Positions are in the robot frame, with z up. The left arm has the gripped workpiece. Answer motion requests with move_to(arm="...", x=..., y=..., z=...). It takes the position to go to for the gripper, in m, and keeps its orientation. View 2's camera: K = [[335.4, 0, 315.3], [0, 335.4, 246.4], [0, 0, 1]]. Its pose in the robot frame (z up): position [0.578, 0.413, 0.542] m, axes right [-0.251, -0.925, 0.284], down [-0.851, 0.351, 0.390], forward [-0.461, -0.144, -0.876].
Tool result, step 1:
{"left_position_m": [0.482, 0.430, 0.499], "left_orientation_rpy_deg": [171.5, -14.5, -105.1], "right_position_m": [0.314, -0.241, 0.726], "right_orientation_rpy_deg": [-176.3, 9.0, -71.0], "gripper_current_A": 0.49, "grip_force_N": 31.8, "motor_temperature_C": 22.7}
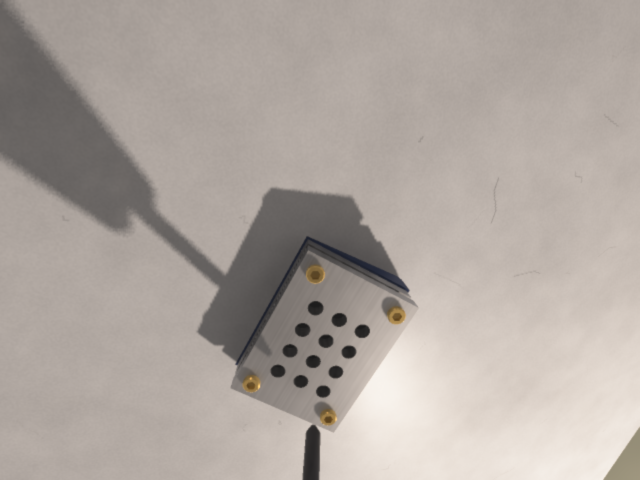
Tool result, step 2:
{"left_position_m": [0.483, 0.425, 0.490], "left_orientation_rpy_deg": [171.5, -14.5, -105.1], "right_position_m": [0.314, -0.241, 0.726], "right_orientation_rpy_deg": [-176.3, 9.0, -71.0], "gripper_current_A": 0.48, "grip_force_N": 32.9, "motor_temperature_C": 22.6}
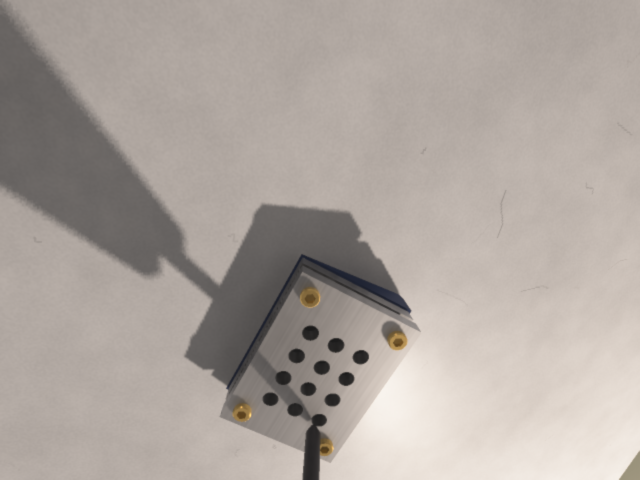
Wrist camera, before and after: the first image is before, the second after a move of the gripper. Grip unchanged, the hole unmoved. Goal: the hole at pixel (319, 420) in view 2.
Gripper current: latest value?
0.48 A
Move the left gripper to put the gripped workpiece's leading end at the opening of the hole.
move_to(arm="left", x=0.484, y=0.423, z=0.489)
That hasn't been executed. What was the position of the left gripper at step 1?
[0.482, 0.430, 0.499]
